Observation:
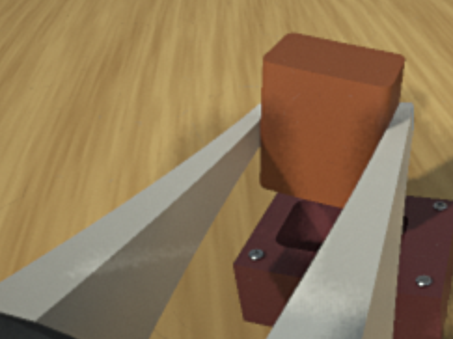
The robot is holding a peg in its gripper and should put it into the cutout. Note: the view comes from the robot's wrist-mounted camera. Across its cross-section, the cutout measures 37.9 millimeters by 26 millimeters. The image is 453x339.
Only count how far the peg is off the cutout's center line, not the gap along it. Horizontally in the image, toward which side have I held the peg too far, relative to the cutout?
The left.
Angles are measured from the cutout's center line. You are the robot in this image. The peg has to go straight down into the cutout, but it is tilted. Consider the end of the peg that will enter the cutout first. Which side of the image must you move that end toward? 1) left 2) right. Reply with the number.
2
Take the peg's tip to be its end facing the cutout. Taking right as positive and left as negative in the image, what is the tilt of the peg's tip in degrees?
-5.4°
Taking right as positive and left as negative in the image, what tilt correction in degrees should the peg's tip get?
5.4°
